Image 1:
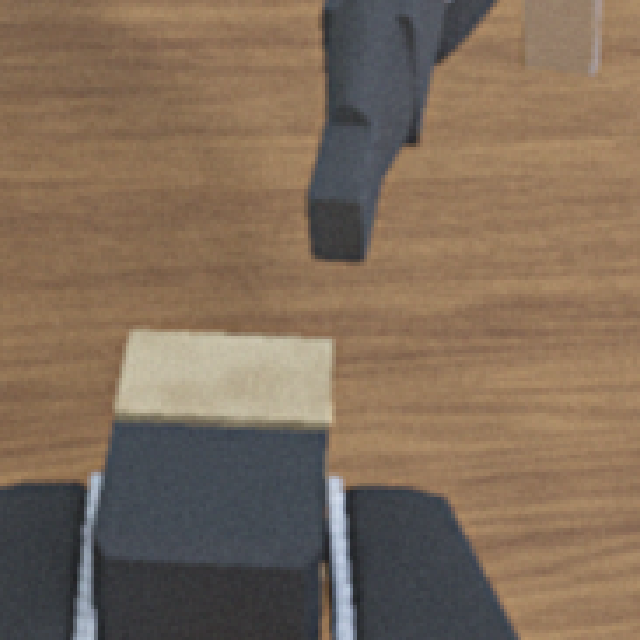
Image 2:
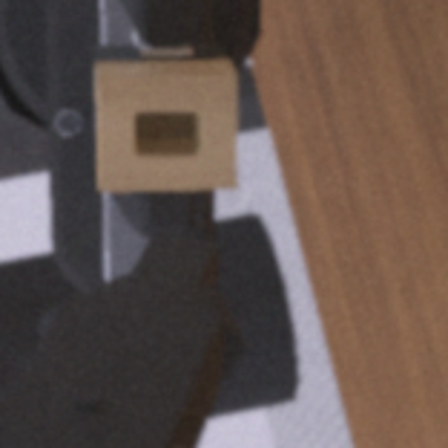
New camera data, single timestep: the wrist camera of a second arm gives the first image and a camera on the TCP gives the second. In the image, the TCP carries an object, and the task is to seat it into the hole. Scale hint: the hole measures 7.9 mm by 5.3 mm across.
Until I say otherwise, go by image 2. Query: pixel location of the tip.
(183, 258)
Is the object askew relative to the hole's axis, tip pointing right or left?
Right
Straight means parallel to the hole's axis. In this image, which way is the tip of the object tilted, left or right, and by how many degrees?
Right, 15 degrees
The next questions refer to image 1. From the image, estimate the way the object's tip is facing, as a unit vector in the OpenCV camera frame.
[-0.21, 0.57, -0.79]
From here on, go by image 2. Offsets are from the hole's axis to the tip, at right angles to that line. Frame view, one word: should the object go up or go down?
up
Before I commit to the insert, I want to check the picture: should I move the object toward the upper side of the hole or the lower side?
Move it toward the upper side in the picture.
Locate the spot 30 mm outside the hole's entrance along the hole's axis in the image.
(185, 194)
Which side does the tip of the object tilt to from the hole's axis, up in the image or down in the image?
Up
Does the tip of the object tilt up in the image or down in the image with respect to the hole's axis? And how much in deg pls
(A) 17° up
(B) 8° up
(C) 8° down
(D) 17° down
B
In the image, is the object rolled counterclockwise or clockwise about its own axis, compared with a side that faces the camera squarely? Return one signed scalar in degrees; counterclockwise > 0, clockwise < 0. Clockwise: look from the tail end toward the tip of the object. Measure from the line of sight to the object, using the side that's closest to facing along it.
21
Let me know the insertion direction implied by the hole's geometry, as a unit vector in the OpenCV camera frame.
[-0.02, -0.14, 0.99]
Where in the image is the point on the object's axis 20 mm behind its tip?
(142, 343)
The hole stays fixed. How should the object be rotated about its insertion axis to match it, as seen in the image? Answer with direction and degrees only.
counterclockwise 4 degrees
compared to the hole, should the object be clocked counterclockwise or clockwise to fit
counterclockwise
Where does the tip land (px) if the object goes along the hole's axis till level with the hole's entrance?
(166, 189)
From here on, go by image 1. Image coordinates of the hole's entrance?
(229, 437)
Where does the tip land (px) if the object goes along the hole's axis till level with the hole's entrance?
(326, 438)
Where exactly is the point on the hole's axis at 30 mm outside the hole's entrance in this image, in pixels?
(253, 231)
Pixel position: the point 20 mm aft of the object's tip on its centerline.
(370, 77)
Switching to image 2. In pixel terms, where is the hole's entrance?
(168, 133)
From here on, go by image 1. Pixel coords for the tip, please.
(335, 231)
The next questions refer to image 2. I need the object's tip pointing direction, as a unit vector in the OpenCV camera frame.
[0.24, -0.27, 0.93]
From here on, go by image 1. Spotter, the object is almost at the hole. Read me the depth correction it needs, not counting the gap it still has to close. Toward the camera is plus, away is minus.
-0.6 mm
